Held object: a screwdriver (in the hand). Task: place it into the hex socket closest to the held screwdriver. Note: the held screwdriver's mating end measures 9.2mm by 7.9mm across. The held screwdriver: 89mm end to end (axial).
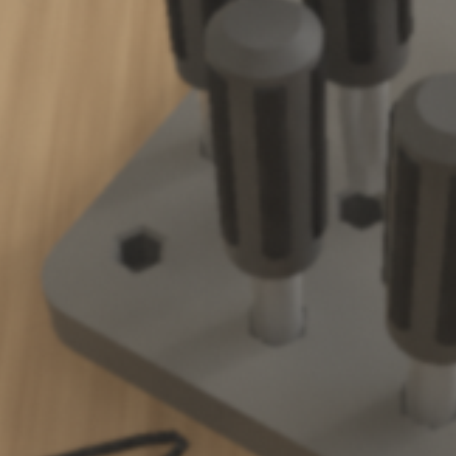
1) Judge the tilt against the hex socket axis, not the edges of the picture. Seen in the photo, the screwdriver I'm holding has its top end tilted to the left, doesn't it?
Yes
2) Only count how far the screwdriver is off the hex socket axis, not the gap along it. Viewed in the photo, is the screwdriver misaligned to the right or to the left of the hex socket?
Right
